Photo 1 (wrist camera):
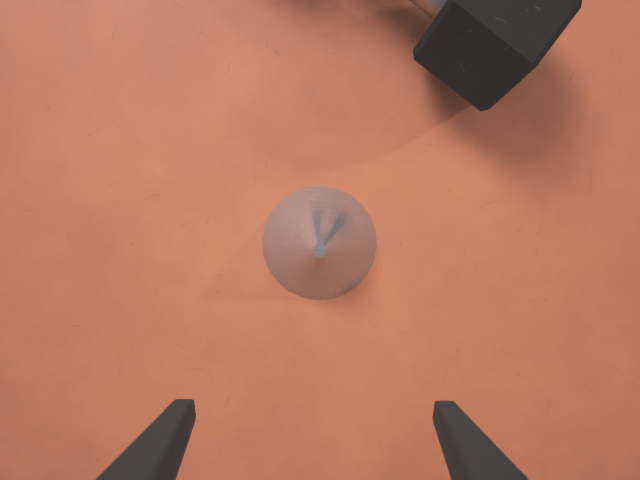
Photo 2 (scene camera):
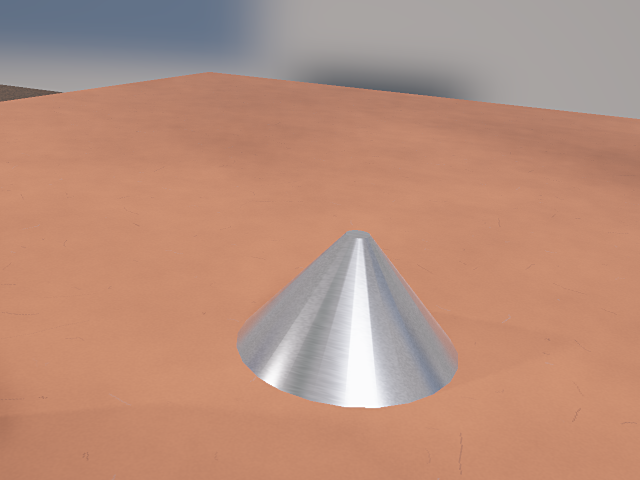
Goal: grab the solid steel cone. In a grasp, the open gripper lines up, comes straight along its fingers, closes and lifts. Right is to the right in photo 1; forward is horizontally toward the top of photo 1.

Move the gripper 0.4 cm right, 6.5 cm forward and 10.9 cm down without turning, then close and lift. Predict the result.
The fingers miss it, and close on air.

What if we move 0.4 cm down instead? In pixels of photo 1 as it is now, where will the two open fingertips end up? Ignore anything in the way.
(199, 402) and (429, 403)

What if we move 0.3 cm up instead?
(193, 415) and (439, 416)
